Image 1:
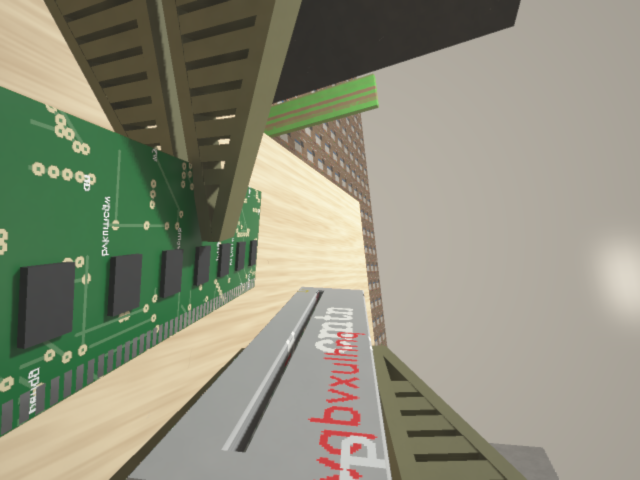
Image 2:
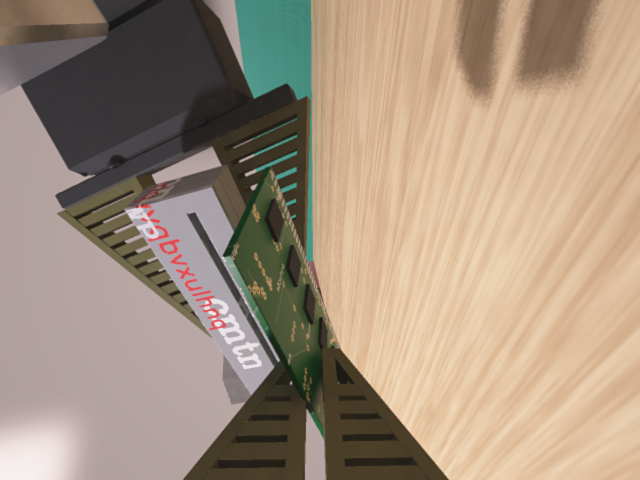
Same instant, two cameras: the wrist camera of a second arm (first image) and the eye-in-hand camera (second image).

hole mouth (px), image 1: (301, 325)
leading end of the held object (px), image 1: (193, 321)
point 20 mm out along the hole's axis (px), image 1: (304, 251)
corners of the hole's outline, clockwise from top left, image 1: (317, 291), (322, 291), (249, 437), (233, 435)
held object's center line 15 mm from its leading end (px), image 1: (196, 263)
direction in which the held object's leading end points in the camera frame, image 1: [-0.08, 1.00, 0.04]
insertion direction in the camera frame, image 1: [-0.03, 1.00, 0.04]
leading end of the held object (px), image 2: (320, 301)
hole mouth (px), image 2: (256, 328)
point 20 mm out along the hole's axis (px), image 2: (245, 377)
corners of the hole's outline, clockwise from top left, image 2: (192, 221), (198, 219), (298, 398), (293, 399)
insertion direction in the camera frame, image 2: [0.00, -0.55, 0.84]
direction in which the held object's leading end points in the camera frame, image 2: [0.04, -0.56, 0.83]
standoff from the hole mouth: 0.0014 m
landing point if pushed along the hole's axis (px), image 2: (320, 298)
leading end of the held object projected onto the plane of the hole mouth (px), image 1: (192, 327)
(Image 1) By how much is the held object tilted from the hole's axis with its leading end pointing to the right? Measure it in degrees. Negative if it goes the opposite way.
-3
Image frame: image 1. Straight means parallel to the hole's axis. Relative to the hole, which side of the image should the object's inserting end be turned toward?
Right
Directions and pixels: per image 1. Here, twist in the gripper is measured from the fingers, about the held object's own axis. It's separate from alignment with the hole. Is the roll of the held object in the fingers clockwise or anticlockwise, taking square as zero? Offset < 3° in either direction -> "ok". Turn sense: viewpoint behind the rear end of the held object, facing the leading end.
anticlockwise
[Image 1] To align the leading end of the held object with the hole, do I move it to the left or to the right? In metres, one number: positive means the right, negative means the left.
+0.0280
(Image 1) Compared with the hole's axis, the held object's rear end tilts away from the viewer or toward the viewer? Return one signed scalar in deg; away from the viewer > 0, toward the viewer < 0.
-1
